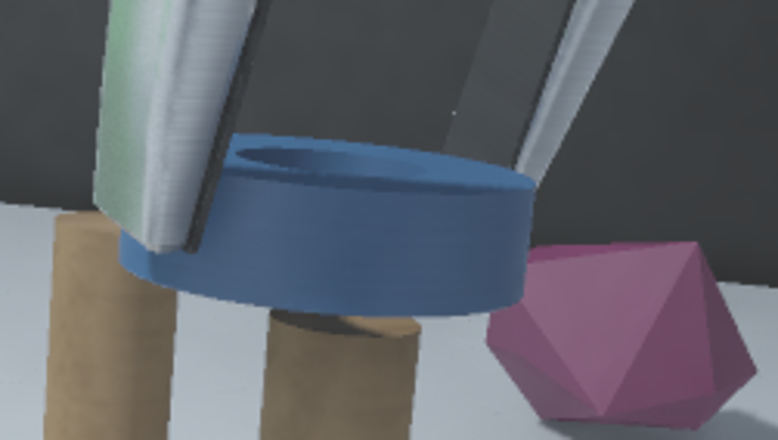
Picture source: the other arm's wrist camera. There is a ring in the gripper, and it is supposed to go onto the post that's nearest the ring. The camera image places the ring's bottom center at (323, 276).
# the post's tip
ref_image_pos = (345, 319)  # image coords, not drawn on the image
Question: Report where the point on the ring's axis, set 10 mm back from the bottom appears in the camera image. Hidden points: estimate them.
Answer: (330, 185)
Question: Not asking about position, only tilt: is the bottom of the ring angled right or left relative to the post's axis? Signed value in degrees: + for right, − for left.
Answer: 0
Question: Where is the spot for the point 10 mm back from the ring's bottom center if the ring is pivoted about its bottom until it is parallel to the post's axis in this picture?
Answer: (331, 185)
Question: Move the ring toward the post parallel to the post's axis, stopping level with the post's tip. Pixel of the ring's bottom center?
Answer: (318, 323)
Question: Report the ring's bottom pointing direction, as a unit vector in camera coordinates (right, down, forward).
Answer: [-0.10, 0.97, 0.24]
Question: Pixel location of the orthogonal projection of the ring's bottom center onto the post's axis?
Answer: (349, 272)
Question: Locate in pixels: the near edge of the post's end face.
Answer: (344, 335)
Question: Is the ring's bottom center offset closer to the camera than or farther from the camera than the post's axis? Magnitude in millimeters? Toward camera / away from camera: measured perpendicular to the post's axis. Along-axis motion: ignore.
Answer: Closer, 3.5 mm
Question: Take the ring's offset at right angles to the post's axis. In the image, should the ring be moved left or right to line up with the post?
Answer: Right
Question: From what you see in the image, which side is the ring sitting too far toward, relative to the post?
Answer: The left
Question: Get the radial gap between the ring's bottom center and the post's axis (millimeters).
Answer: 4.6 mm
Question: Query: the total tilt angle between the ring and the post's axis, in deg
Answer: 1 degree
